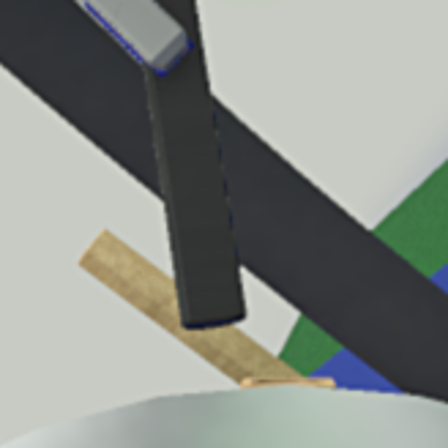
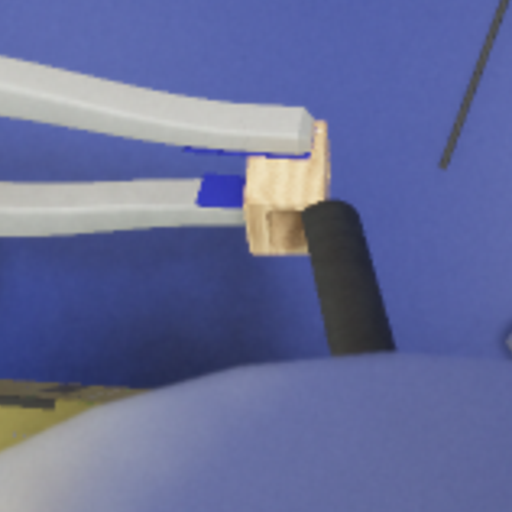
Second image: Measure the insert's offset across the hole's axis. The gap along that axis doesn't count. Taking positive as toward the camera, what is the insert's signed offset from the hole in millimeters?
+14.5 mm

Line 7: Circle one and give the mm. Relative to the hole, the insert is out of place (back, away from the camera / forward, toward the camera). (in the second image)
Forward, toward the camera, 14.5 mm

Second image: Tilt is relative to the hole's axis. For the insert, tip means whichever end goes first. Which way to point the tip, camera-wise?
Toward the camera.

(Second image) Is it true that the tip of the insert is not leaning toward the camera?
Yes

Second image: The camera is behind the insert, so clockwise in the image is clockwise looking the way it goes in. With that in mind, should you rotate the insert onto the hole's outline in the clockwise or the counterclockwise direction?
Rotate it in the clockwise direction.

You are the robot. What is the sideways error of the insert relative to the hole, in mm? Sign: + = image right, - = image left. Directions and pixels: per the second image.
+7.9 mm

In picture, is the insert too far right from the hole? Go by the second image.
Yes

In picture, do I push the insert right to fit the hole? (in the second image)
No

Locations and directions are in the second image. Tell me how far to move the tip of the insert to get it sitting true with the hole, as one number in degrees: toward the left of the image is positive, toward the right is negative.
-10°
